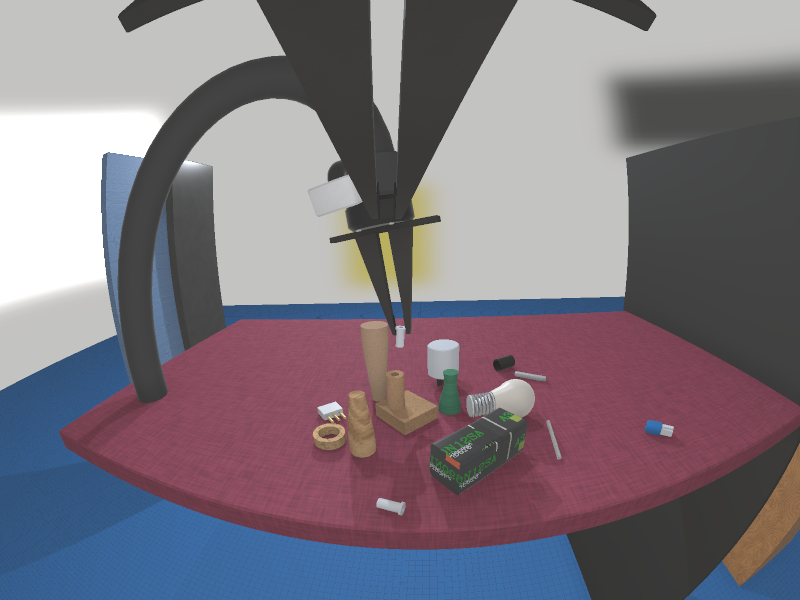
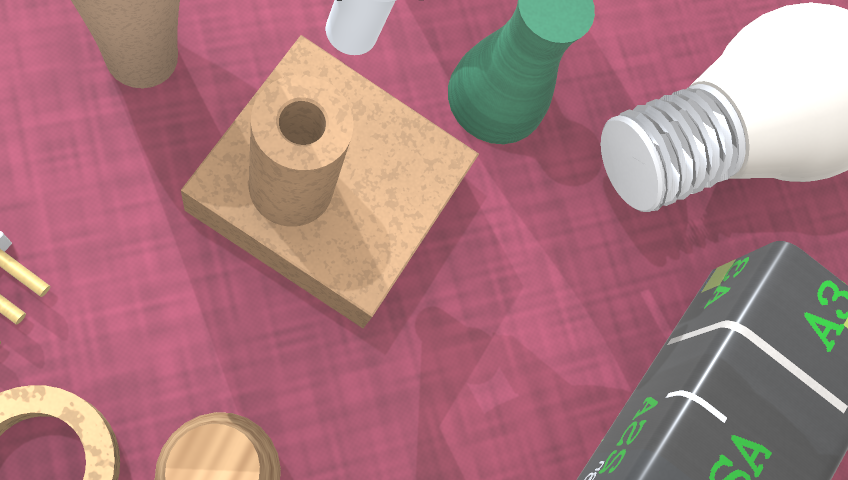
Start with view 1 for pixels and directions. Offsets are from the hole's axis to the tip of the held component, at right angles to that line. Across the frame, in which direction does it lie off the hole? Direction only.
right

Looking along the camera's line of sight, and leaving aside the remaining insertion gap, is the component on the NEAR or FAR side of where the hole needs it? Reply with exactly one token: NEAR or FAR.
FAR

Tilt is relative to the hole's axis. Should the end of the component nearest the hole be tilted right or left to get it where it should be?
right

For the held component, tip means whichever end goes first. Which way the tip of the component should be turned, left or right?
It should be turned to the right.
